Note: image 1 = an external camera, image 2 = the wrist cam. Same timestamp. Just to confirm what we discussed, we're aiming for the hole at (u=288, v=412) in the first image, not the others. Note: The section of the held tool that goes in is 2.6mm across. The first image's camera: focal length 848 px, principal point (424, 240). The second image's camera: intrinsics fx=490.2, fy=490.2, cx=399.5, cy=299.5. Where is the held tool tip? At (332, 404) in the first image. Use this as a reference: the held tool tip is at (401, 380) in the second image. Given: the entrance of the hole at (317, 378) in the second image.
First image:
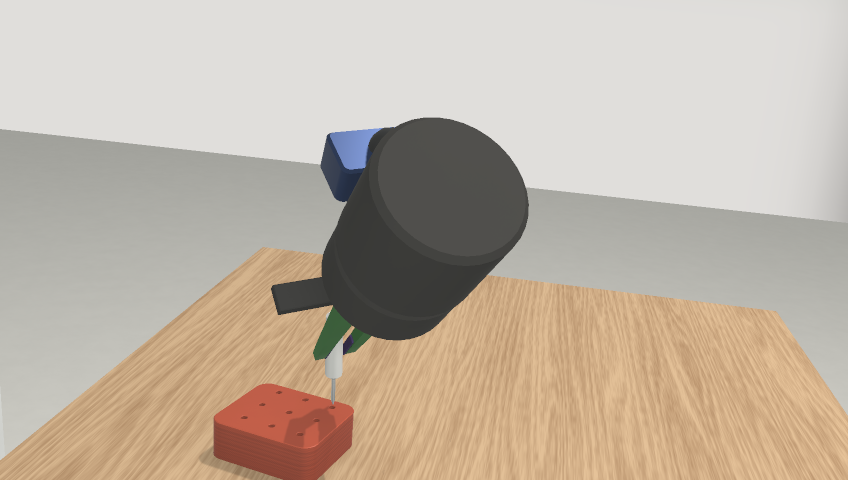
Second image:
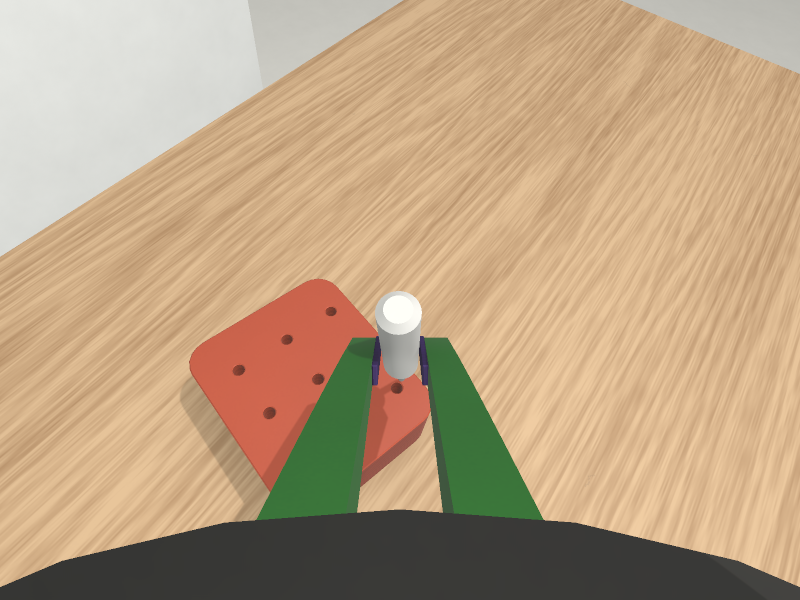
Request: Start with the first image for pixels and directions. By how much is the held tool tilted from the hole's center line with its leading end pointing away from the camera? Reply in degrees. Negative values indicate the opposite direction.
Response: 11
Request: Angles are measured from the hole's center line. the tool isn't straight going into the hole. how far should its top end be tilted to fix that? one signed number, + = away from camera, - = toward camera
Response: +11°
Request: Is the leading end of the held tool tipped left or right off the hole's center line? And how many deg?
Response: Right, 2 degrees
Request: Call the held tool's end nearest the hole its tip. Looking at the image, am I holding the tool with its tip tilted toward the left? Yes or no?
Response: No
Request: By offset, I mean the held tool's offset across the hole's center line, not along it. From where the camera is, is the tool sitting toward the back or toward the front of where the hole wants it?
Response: back
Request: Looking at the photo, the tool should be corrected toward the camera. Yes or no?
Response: Yes
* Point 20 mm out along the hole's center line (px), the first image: (289, 384)
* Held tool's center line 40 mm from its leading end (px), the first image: (334, 354)
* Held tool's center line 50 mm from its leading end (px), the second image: (399, 338)
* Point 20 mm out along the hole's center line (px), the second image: (314, 354)
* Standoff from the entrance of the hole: 0.2 mm
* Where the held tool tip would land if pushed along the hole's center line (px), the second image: (401, 380)
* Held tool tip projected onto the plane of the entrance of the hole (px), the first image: (332, 404)
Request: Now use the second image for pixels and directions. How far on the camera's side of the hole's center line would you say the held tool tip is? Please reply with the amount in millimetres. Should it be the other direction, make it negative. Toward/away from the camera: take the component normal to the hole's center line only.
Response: 0.0
